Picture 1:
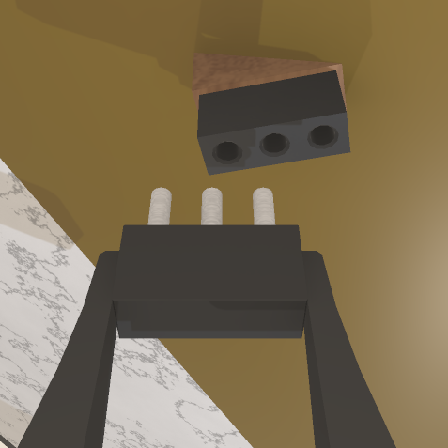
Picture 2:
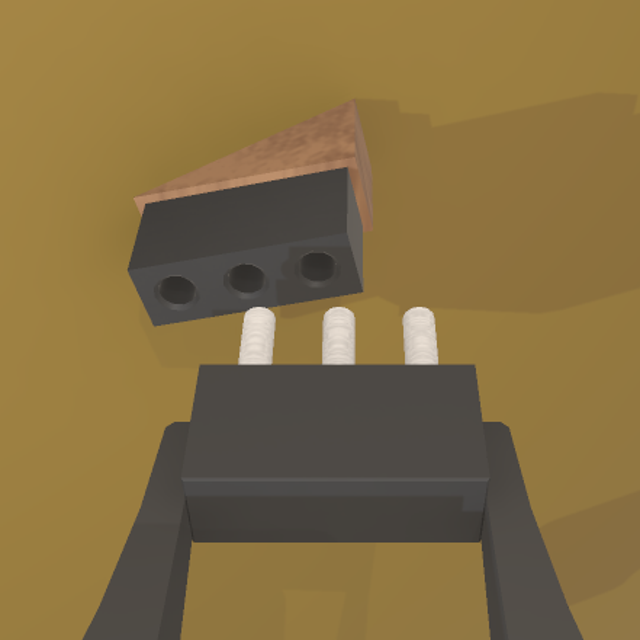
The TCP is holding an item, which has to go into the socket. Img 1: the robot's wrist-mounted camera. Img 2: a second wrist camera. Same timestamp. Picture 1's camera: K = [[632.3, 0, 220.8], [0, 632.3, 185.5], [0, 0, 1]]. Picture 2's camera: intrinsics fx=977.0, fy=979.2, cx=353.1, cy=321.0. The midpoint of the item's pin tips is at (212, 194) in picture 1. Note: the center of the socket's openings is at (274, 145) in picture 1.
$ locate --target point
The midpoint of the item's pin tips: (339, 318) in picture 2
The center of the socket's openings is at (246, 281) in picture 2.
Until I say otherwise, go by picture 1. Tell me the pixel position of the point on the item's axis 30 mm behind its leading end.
(210, 296)
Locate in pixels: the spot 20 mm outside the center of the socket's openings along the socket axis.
(280, 200)
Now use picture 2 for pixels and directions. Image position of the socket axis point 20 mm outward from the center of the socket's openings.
(235, 367)
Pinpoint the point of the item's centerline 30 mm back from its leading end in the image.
(336, 475)
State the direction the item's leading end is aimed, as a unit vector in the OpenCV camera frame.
[0.00, -0.67, 0.74]
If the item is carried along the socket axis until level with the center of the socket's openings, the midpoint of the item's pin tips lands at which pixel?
(340, 261)
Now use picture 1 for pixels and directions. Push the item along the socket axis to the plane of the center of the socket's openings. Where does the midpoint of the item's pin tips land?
(212, 158)
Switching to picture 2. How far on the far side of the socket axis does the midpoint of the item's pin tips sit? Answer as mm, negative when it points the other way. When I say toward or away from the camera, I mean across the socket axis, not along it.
-5.7
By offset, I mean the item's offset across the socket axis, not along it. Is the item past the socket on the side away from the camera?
No
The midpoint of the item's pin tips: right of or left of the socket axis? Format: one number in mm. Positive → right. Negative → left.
15.0
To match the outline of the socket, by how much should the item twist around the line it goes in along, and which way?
Anticlockwise, 12.1°.
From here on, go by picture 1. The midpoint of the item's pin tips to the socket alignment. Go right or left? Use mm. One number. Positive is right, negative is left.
15.7
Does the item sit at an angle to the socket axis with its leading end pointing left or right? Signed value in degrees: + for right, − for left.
0.0
